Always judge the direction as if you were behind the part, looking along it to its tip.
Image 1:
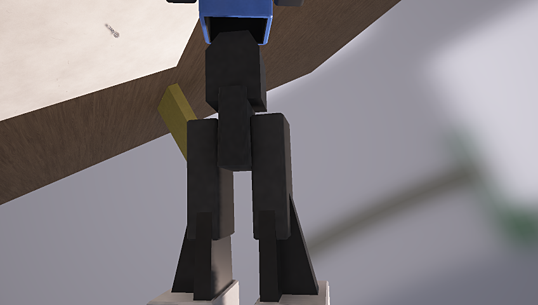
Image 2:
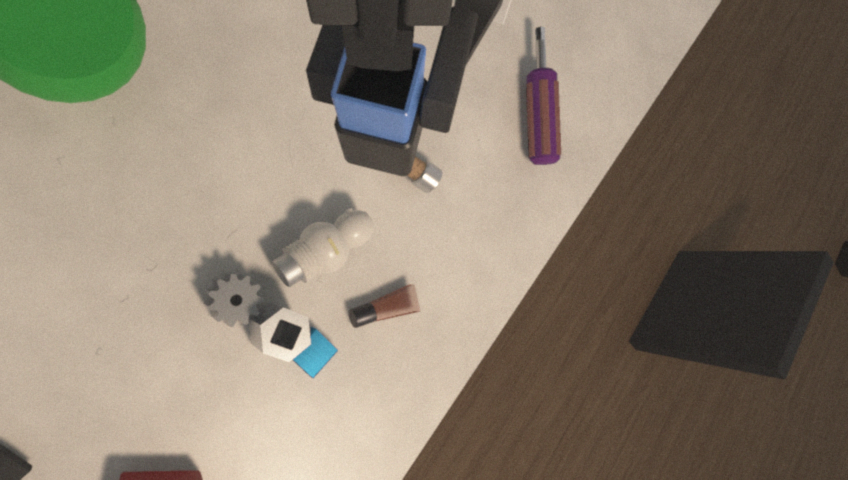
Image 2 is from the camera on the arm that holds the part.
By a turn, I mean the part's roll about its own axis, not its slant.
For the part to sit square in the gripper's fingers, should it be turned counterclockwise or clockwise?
counterclockwise

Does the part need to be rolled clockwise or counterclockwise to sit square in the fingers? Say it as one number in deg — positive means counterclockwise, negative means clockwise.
5
